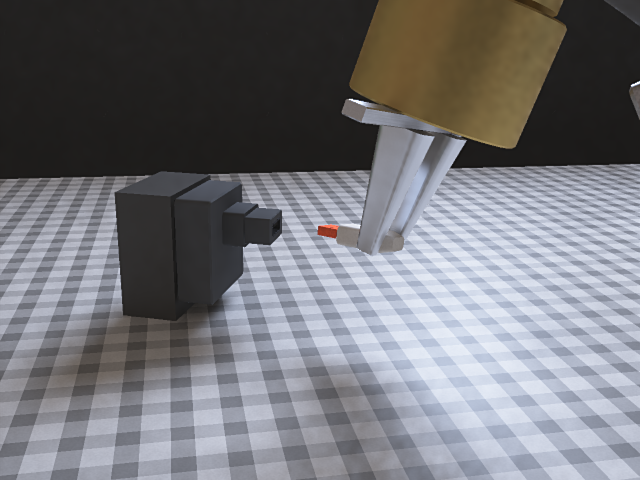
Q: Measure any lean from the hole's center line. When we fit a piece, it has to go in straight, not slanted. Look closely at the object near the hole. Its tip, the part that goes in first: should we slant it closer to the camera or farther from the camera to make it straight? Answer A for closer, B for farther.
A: A
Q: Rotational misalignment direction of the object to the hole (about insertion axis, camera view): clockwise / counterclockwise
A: clockwise
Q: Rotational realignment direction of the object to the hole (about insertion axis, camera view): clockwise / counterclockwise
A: counterclockwise
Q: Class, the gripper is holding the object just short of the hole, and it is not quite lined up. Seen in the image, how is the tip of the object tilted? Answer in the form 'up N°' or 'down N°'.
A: up 5°
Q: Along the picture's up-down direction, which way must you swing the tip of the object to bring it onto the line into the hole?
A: Downward
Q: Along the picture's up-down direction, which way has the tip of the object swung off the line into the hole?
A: Upward
